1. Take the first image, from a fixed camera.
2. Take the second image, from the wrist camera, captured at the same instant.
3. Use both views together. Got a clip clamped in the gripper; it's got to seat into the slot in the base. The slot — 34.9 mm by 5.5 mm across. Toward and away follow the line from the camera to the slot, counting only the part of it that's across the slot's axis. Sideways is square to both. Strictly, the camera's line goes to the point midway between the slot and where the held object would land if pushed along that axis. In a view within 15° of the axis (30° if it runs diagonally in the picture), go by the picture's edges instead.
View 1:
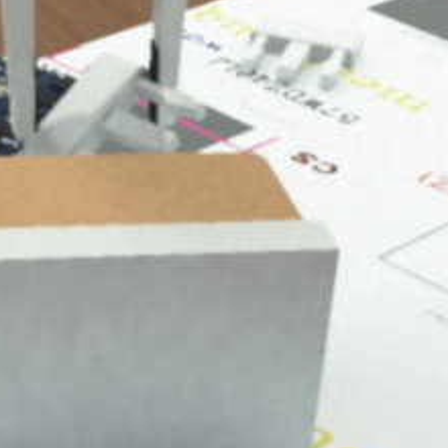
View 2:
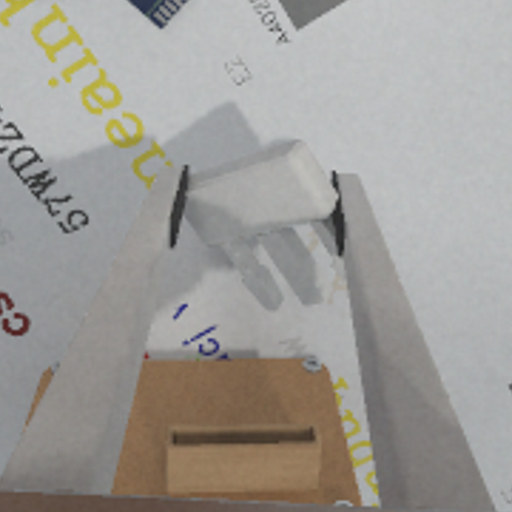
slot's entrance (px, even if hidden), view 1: (139, 186)
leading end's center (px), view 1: (170, 147)
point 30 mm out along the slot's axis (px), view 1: (114, 134)
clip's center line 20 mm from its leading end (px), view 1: (117, 124)
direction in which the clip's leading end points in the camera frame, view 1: [0.70, 0.30, -0.65]
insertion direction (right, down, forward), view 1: [0.18, 0.42, -0.89]
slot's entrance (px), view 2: (244, 435)
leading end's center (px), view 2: (319, 298)
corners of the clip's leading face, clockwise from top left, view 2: (274, 298), (377, 283), (370, 298), (266, 312)
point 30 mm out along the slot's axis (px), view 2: (248, 332)
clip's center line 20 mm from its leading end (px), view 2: (276, 234)
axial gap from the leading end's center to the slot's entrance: 3.5 cm
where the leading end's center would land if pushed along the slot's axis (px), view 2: (309, 414)
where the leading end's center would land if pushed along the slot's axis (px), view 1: (202, 208)

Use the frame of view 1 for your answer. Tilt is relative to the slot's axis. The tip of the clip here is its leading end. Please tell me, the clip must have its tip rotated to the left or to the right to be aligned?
To the left.

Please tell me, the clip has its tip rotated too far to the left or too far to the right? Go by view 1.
Too far to the right.

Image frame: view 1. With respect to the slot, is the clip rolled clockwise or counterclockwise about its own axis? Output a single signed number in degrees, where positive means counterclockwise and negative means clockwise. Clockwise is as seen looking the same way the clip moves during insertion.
-33.7

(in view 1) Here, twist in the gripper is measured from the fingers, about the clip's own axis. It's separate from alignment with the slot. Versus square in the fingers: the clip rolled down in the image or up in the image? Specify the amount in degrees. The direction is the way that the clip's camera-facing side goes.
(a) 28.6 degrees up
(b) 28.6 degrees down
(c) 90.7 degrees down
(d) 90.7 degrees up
b

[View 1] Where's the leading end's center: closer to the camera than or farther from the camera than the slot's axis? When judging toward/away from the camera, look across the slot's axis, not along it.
farther

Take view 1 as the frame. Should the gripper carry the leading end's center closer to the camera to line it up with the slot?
yes

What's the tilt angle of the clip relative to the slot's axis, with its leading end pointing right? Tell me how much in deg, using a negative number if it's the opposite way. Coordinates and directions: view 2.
33.8

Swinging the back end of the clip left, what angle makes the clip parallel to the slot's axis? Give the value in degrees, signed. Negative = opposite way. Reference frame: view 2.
-33.8
